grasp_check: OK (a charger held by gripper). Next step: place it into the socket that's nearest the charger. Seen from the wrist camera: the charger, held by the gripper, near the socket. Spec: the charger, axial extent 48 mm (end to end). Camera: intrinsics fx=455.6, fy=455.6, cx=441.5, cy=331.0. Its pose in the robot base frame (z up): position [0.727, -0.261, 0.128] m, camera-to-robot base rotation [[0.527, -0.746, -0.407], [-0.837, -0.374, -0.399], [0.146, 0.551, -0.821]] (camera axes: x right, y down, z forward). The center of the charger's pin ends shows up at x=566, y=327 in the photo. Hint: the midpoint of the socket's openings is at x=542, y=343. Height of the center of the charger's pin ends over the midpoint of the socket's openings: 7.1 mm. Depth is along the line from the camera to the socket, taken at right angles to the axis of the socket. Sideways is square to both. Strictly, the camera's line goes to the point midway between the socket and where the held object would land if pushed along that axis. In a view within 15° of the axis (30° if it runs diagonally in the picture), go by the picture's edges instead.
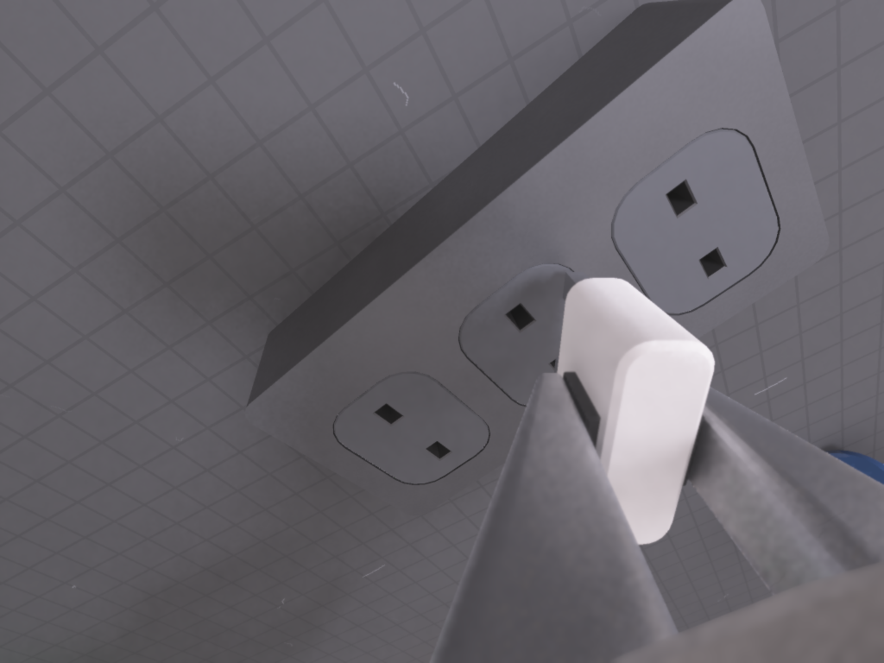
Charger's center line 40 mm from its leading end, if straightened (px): x=654, y=455
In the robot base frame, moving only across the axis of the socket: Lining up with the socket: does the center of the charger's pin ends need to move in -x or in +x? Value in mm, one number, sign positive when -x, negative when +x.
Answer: 9.3
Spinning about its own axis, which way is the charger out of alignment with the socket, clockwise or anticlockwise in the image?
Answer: It's out clockwise.
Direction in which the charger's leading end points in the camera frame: [0.00, -0.40, 0.91]
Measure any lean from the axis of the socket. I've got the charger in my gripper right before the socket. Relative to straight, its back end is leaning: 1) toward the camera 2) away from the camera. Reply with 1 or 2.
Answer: 1
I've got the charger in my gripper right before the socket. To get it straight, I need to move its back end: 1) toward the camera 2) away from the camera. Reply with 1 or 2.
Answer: 2
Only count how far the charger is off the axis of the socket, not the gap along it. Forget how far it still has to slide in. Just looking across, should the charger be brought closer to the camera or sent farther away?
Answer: farther away
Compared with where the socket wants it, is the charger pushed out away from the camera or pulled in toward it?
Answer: Pulled in
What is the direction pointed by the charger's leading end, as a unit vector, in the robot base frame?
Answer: [-0.07, -0.21, -0.97]
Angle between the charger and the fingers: 0°
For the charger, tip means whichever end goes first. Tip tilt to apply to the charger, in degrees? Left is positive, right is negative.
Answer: +2°
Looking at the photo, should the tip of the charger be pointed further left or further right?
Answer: It should be pointed further left.
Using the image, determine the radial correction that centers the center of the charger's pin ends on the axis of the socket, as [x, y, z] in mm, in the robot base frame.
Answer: [-9.3, -2.9, 0.0]
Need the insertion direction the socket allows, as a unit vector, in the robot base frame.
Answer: [0.00, 0.00, -1.00]
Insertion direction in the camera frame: [-0.15, -0.55, 0.82]
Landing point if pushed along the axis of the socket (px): x=556, y=312
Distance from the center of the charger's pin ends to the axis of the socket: 9.7 mm
